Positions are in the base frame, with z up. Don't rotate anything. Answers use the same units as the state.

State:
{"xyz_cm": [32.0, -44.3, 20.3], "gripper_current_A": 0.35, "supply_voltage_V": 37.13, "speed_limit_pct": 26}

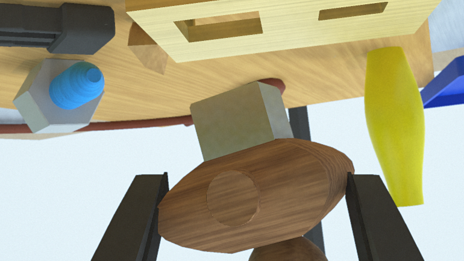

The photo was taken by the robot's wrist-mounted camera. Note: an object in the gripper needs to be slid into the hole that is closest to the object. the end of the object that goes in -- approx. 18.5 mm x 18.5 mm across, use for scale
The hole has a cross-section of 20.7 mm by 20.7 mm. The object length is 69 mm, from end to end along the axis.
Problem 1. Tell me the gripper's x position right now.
32.0 cm

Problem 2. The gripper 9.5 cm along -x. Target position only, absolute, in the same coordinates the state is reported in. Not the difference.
[22.5, -44.3, 20.3]

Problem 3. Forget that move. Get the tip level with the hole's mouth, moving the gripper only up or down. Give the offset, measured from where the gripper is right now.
[0.0, 0.0, -1.8]
